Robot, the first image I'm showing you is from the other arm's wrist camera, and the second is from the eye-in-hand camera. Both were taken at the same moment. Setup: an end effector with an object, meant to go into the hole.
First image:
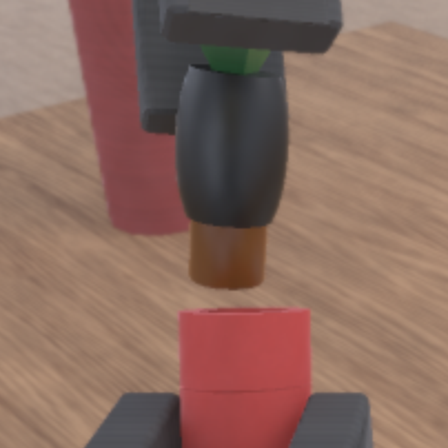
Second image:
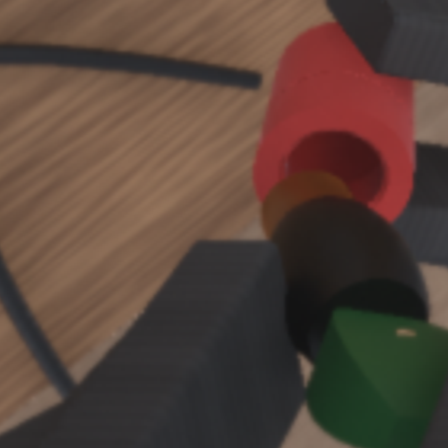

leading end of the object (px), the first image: [227, 279]
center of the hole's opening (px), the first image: [245, 310]
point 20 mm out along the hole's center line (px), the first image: [241, 141]
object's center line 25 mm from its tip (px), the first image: [236, 68]
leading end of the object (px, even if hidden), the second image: [306, 210]
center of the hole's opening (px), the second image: [334, 176]
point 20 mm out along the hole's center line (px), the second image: [321, 279]
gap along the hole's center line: 3.6 mm
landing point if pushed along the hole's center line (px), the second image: [309, 193]
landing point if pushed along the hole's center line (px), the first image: [227, 309]

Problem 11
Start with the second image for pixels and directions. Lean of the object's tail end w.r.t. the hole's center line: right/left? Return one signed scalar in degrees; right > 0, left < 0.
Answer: +15

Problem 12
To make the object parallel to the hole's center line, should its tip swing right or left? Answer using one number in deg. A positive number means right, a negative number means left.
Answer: +15

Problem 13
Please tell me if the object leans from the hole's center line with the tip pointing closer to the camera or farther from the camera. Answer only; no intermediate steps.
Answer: farther

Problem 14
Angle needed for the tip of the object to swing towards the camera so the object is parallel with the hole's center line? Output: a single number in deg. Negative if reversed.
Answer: +5

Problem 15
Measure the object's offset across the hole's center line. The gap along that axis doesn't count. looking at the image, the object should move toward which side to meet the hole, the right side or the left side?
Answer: the right side

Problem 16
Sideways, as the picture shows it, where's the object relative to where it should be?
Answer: Too far left

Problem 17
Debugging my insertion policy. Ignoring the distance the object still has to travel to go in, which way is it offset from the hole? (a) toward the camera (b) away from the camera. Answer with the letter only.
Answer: b

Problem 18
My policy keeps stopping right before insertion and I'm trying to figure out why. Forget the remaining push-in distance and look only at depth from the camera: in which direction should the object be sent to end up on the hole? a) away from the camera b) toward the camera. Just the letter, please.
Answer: b
